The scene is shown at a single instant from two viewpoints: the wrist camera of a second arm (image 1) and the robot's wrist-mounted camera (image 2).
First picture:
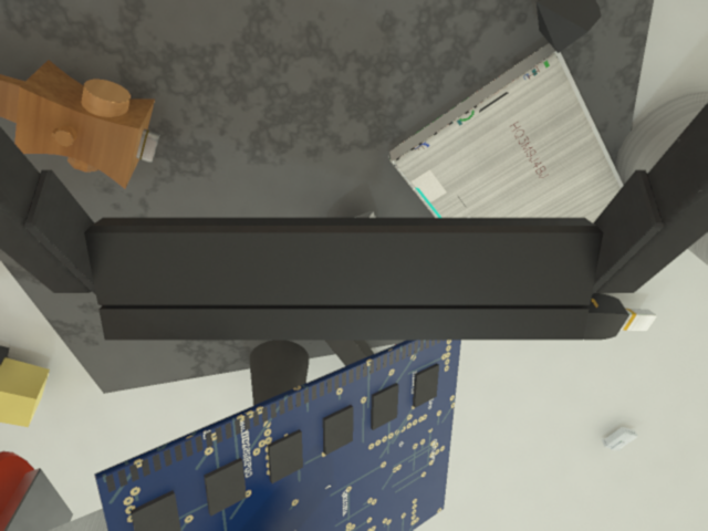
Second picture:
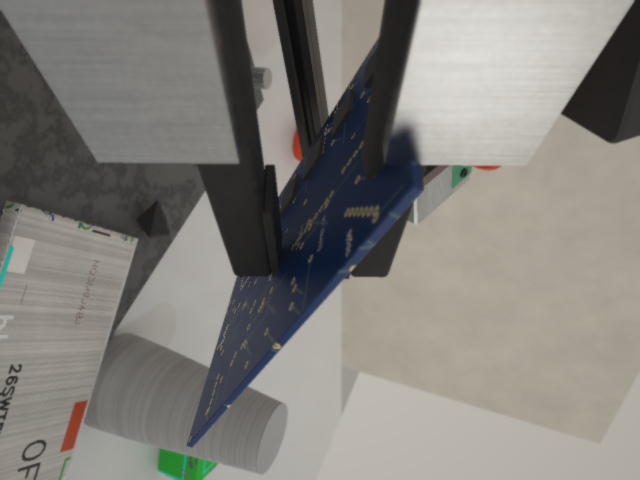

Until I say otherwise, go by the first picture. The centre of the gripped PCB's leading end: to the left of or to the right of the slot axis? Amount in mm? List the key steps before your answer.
Leading end at (317, 380), slot at (343, 331)
Gap along the axis ≈ 11.8 mm
Pushed straight in, it lands at (316, 332)
Its miss has a component of 27.3 px to the left
Scale that way ≈ 4.8 px/mm
Offset = 27.3 / 4.8 = 5.7 mm
=> left, 5.7 mm
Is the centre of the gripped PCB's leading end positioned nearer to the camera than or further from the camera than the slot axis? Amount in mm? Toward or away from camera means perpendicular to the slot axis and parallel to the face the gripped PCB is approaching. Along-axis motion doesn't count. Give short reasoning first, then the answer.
The first picture: leading end at (317, 380), slot at (343, 331)
The second picture: leading end at (307, 154), slot at (312, 149)
Let g be the gap along the axis, d the offset away from the first picture's camera, and s the offset to the right in the first picture
s ≈ -5.7 mm
In the first picture it looks 10.5 mm out along the axis: 0.87 g - 0.49 d - 0.01 s = 10.5
In the second picture it looks -1.2 mm across the axis (right is positive): -0.97 d + 0.24 s = -1.2
Solving: g = 11.9 mm, d = -0.2 mm
=> nearer, 0.2 mm
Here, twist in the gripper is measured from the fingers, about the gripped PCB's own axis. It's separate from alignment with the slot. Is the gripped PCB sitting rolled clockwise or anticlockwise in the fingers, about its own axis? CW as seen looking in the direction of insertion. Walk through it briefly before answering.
Across its leading end, its midline runs from (108, 470) to (455, 320)
Square in the fingers, that would run from (107, 399) to (506, 362)
So it's rolled about 28° clockwise
=> clockwise
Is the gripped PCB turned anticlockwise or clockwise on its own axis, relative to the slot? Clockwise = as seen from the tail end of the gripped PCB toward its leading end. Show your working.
Across its leading end, its midline runs from (108, 470) to (455, 320)
Matched to the slot, that would run from (117, 379) to (517, 380)
So it's rolled about 36° clockwise
=> clockwise
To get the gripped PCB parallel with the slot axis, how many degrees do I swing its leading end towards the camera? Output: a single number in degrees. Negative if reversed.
-1
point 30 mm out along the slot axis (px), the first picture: (343, 445)
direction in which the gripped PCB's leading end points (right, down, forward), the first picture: [0.00, -0.92, -0.40]
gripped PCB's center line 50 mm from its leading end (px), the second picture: (281, 286)
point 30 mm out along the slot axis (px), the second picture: (304, 210)
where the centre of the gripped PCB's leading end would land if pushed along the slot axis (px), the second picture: (311, 133)
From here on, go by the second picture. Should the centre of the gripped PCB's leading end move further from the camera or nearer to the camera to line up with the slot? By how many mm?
further, 5.6 mm
